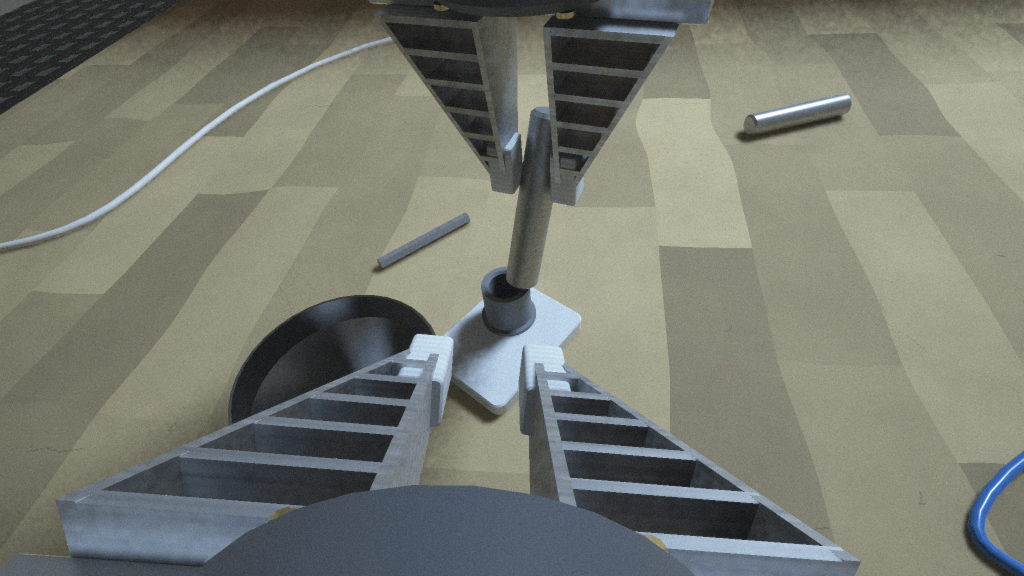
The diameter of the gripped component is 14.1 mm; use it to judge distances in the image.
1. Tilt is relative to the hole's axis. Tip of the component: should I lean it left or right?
Right.
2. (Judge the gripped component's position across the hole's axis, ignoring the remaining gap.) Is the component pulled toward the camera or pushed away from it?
pulled
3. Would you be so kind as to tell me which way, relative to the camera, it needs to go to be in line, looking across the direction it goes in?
Away from the camera
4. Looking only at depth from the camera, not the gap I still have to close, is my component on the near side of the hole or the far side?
It's on the near side.
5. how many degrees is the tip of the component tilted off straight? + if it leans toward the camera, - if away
+13.8°
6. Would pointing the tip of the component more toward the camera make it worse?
Yes
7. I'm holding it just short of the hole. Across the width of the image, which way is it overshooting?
To the right.
